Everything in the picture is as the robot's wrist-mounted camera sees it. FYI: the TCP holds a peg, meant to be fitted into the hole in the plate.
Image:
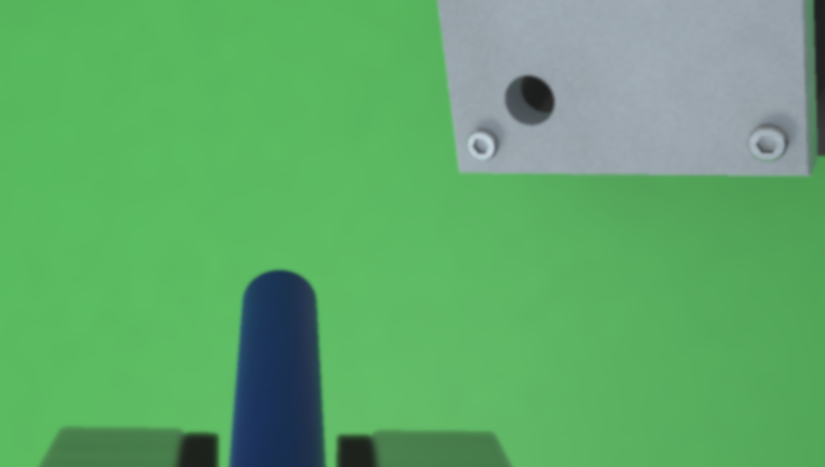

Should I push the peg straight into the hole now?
Not yet. Swing the peg's rear end 31.5° left, pivoting on its leading end. Shift the peg 6.2 mm left and 5.0 mm down in the image. Then slide it straight in.
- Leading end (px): (279, 303)
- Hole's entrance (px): (529, 100)
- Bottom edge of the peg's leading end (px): (279, 336)
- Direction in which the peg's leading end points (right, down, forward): [0.00, -0.37, 0.93]
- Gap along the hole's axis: 87.7 mm
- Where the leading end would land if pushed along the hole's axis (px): (569, 76)
